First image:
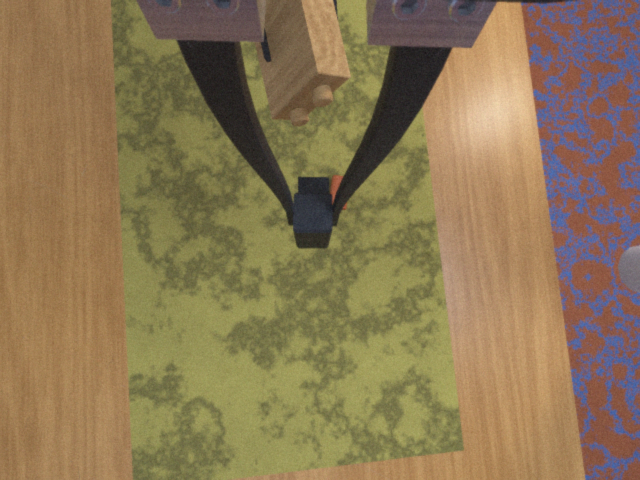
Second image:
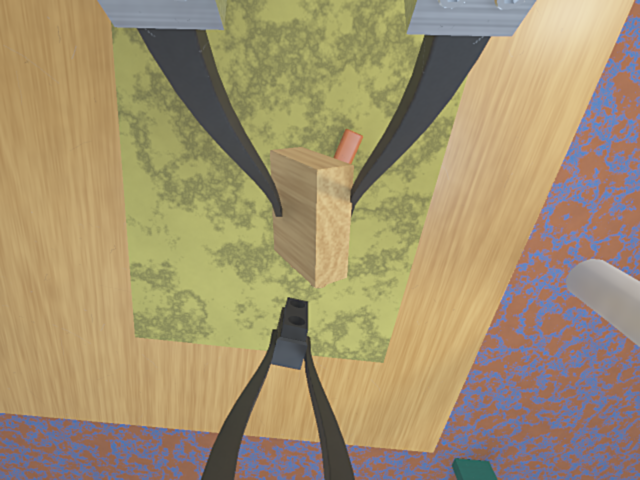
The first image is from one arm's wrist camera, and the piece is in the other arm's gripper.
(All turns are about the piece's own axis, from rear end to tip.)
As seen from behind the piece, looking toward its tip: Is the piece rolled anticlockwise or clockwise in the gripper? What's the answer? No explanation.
anticlockwise
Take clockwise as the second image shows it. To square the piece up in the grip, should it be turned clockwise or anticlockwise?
clockwise
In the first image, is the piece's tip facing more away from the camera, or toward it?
toward
